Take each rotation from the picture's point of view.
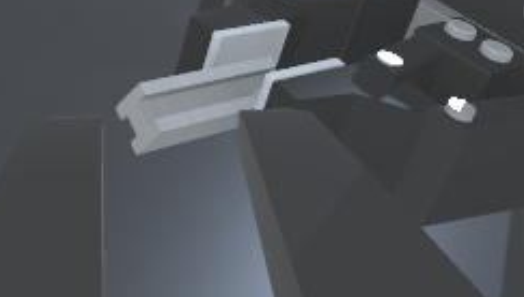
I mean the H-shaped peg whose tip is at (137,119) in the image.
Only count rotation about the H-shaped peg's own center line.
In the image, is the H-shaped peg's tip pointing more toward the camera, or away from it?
toward
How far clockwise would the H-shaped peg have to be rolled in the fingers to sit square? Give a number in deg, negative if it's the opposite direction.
-28
